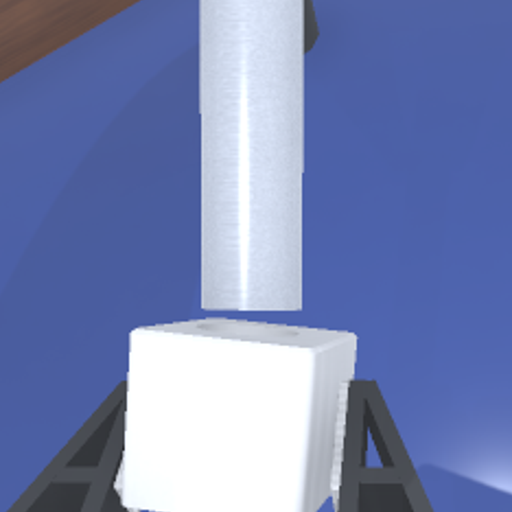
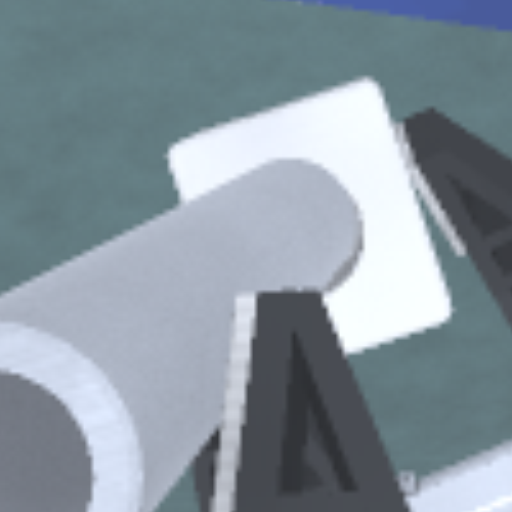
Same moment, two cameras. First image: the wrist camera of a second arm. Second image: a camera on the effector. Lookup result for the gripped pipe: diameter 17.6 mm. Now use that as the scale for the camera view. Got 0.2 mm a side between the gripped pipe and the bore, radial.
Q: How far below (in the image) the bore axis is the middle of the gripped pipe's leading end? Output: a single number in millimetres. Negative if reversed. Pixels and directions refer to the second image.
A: -1.9
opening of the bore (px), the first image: (248, 329)
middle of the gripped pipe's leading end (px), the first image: (252, 309)
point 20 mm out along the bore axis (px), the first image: (256, 215)
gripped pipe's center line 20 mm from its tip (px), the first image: (252, 195)
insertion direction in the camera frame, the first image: [-0.09, 0.99, 0.11]
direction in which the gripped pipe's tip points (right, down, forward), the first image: [-0.01, 1.00, 0.08]
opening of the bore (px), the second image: (297, 235)
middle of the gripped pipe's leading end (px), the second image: (290, 223)
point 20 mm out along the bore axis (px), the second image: (291, 252)
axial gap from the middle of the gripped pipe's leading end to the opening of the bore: 3.6 mm
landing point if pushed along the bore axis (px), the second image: (291, 221)
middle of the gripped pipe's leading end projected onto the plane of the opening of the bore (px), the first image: (250, 328)
